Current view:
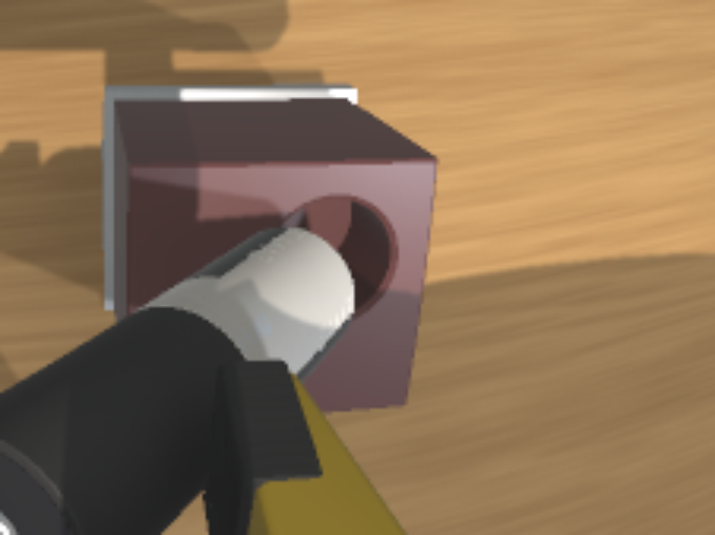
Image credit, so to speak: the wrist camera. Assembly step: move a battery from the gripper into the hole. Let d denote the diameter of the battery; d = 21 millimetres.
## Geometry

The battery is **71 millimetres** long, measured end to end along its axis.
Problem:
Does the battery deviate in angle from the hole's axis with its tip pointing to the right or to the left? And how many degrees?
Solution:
35° right
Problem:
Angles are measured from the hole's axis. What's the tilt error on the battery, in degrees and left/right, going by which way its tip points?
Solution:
35° right
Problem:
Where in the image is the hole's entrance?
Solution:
(331, 263)
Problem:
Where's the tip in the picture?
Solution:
(290, 292)
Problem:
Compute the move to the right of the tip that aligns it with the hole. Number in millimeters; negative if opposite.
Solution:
9.2
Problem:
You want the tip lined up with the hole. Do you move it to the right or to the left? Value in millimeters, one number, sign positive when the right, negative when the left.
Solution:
9.2
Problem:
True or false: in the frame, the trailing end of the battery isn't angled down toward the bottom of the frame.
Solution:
True
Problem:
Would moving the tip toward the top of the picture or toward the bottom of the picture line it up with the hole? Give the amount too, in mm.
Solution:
0.8 mm up
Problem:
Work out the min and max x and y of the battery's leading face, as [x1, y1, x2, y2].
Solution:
[228, 226, 355, 356]
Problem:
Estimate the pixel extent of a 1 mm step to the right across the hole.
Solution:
5.8
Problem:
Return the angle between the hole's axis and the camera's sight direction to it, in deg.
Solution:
27
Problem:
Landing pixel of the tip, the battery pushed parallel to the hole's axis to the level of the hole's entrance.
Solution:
(277, 269)
